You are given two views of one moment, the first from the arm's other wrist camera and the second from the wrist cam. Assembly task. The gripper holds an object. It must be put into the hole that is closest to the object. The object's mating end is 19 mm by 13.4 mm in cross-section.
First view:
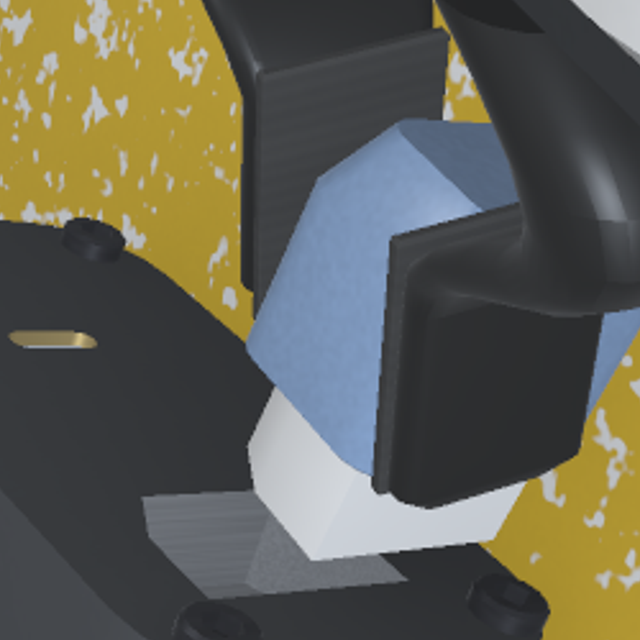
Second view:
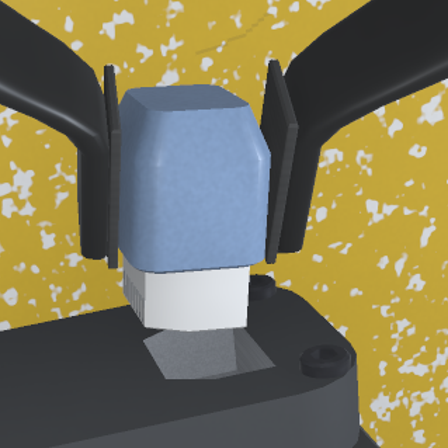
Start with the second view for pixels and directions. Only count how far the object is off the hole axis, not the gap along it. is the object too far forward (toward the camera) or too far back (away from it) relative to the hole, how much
too far back, 8.7 mm

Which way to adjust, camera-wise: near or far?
Near.

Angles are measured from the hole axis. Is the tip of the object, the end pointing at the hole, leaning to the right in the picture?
No

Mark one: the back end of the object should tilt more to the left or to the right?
left

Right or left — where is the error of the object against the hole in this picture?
Left

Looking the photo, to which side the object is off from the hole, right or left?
Left

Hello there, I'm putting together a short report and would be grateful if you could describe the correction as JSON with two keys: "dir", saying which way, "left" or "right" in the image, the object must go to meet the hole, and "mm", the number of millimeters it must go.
{"dir": "right", "mm": 2.6}
